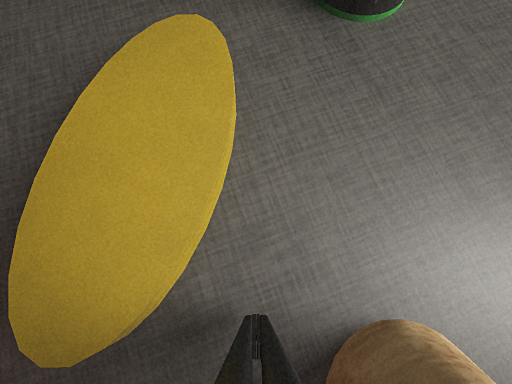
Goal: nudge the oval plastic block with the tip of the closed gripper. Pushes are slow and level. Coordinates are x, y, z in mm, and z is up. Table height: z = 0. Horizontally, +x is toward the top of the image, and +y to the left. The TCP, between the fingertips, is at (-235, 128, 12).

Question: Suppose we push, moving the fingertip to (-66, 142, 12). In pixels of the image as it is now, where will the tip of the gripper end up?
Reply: (235, 32)

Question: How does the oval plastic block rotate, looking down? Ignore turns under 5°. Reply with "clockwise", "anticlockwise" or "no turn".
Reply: no turn

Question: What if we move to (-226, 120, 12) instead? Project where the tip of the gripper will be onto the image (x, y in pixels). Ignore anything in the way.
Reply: (273, 300)

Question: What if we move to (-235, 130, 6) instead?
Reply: (252, 317)
